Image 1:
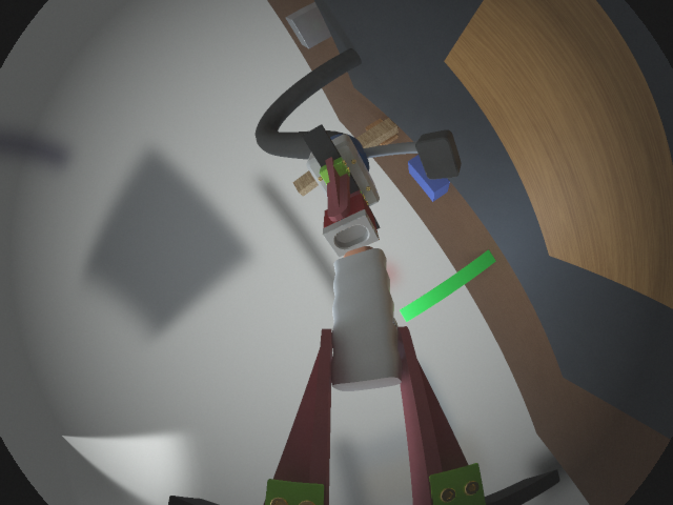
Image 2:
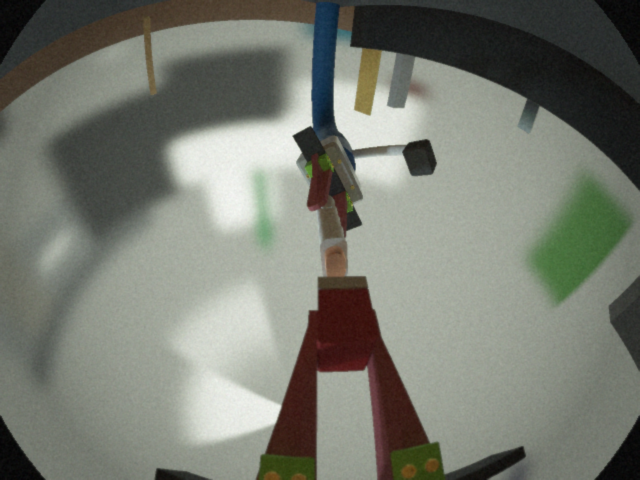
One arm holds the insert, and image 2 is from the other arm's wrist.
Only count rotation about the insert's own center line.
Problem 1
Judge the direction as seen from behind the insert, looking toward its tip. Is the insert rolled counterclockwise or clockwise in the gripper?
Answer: counterclockwise
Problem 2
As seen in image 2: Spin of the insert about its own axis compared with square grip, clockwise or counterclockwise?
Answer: clockwise
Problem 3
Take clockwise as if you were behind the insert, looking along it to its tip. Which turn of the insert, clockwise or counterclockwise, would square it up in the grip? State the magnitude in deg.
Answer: clockwise, 23 degrees
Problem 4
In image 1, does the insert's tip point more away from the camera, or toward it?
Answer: away
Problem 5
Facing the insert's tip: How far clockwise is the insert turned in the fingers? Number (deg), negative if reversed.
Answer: 23
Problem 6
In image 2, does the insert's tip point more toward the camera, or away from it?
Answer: toward
